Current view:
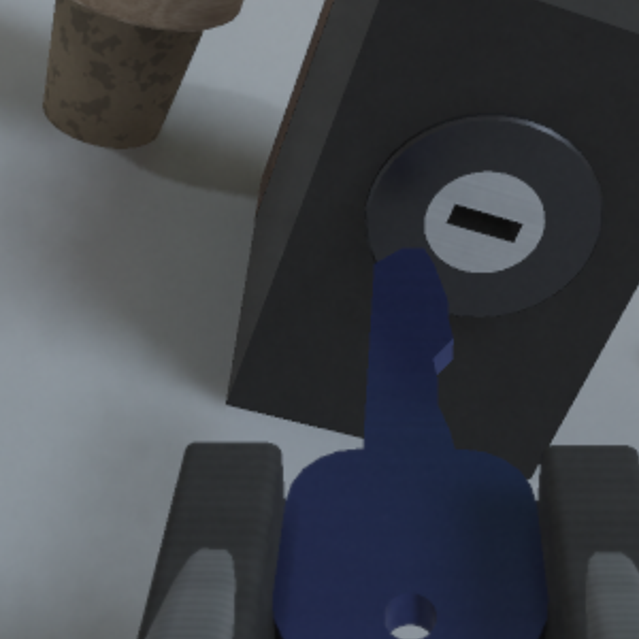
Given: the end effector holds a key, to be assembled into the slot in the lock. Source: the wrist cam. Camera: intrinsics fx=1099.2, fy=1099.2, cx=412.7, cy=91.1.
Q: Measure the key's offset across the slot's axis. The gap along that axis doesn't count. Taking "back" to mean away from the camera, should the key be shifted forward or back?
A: back
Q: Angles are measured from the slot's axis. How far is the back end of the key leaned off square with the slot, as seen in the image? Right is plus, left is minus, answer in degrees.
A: -3°
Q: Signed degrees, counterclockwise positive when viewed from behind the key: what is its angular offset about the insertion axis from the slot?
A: +20
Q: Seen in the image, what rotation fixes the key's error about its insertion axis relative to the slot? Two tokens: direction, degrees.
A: clockwise 20
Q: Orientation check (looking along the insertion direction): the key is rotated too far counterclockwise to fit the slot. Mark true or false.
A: True
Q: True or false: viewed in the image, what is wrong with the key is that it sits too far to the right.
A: False
